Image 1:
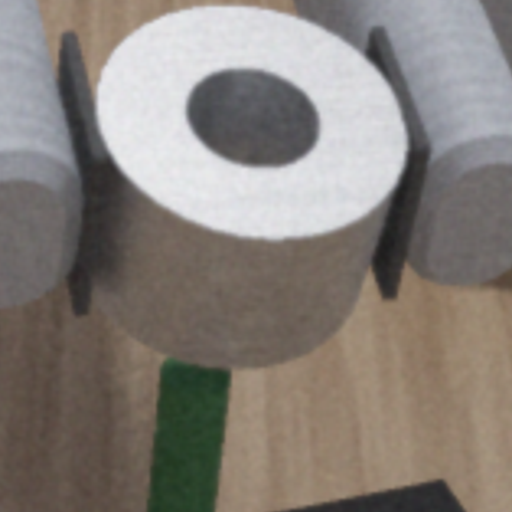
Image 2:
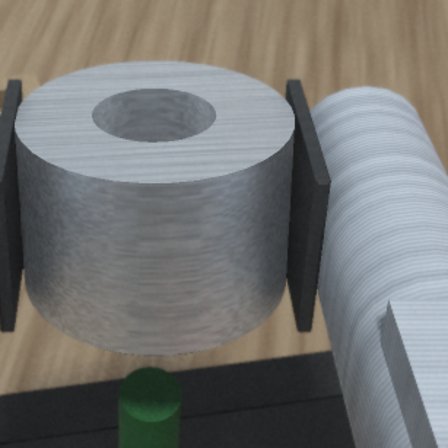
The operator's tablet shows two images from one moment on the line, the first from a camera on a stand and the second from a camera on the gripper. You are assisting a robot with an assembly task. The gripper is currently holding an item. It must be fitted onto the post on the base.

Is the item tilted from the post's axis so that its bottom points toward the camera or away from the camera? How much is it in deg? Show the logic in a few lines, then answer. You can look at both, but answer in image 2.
Bottom at [154, 271]
10 mm back along its center line: [154, 191]
If it were straight, that would be at [157, 206]
The difference has a component of 17.2 px away from the camera
At about 6.87 px/mm, that's 17.2 / 6.87 = 2.5 mm
Its top leans asin(2.5 / 10) = 14° that way, so its bottom points toward the camera
=> 14° toward
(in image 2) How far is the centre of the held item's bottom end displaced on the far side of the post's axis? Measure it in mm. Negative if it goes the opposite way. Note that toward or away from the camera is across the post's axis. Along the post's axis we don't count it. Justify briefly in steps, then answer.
Image 2: bottom at [154, 271], post at [150, 393]
Image 1: bottom at [218, 253], post at [196, 372]
Let g be the gap along the axis, d the offset away from image 2's camera, and s the offset to the right in image 2
s ≈ -0.1 mm
In image 2 it looks 12.6 mm out along the axis: 0.56 g + 0.83 d = 12.6
In image 1 it looks 11.5 mm out along the axis: 0.79 g - 0.6 d - 0.13 s = 11.5
Solving: g = 17.2 mm, d = 3.6 mm
=> 3.6
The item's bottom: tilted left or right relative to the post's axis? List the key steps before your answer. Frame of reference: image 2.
Bottom at [154, 271]
10 mm back along its center line: [154, 191]
If it were straight, that would be at [157, 206]
The difference has a component of 3.8 px left
At about 9.6 px/mm, that's 3.8 / 9.6 = 0.4 mm
Its top leans asin(0.4 / 10) = 2° that way, so its bottom points right
=> Right
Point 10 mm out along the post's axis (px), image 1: [204, 292]
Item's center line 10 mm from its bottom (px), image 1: [236, 184]
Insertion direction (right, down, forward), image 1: [-0.12, 0.81, 0.58]
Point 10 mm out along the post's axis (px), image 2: [152, 340]
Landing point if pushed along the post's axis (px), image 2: [150, 367]
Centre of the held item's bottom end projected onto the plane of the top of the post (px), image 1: [202, 394]
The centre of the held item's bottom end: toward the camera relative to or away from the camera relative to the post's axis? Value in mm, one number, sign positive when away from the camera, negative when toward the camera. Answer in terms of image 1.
-3.5
